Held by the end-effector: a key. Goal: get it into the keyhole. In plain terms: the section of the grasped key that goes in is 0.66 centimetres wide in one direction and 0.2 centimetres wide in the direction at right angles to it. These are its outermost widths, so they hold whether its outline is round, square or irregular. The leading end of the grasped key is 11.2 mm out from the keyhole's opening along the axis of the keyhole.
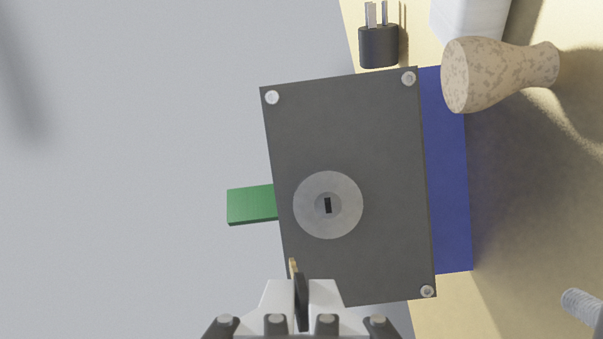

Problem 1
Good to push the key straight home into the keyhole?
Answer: No. Swing the key's back end 8° left and 10° closer to the camera, pivoting on its tip. Roll it 7° counterclockwise, as seen from its back end. Shift the key 17.3 mm right and 20.1 mm closer to the camera. Then push it straight in.
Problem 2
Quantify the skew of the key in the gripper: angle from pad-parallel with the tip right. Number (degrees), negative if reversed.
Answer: -9
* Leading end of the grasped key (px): (291, 259)
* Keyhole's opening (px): (328, 205)
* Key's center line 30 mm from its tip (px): (301, 304)
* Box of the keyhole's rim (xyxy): [323, 197, 332, 213]
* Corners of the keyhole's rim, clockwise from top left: (323, 197), (330, 197), (332, 212), (325, 213)
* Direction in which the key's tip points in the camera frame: [-0.15, -0.32, 0.94]
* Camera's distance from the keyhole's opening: 17.4 cm
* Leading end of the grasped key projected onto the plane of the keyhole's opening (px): (291, 250)
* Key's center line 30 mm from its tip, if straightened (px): (288, 293)
